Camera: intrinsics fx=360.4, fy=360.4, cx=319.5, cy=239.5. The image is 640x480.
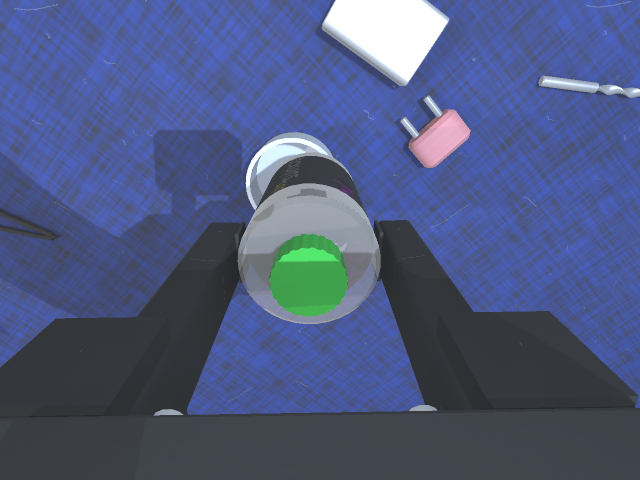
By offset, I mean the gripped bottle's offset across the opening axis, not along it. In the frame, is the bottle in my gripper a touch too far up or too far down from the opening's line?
down

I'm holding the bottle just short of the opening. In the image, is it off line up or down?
down

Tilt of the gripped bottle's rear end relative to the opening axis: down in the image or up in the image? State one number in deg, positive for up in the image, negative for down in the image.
0

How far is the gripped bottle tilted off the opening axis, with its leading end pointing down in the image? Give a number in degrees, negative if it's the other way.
0

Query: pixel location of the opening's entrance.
(292,186)

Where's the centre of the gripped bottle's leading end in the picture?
(311,195)

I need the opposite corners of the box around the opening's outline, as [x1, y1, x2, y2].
[249, 142, 335, 226]

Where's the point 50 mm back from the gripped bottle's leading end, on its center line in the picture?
(310,223)

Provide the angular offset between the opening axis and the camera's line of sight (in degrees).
15°

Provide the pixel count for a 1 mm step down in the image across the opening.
1.6

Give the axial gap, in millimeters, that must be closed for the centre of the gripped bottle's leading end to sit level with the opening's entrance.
Can't tell exactly when looking along the axis: roughly 3 to 27 mm. A side view would settle it.

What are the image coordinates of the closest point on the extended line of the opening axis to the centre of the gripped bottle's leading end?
(291,190)

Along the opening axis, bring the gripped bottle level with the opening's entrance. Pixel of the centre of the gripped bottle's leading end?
(312,190)
